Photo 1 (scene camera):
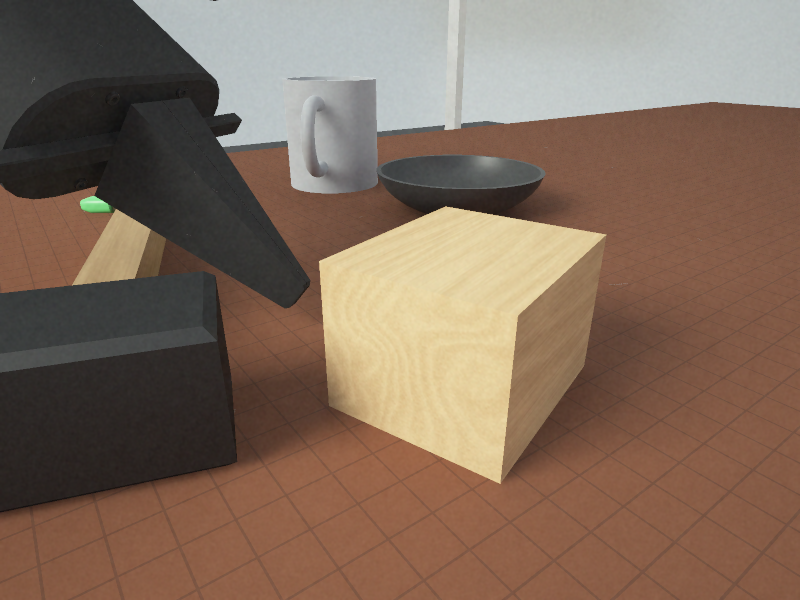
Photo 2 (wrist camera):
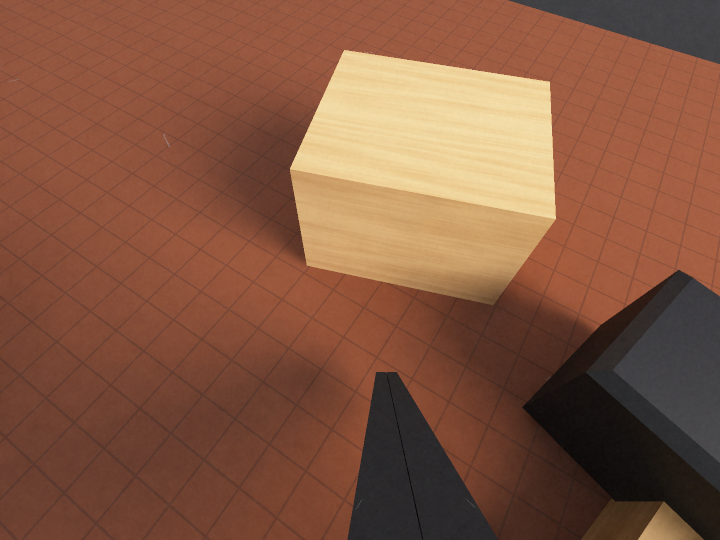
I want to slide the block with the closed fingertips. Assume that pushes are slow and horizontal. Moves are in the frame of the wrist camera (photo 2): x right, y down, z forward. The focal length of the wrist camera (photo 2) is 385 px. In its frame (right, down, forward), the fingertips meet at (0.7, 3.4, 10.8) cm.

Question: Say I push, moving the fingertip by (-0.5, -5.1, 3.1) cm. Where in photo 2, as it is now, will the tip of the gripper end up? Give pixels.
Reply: (365, 223)

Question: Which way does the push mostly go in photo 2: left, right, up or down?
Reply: up

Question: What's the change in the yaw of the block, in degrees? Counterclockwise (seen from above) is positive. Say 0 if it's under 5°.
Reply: -16
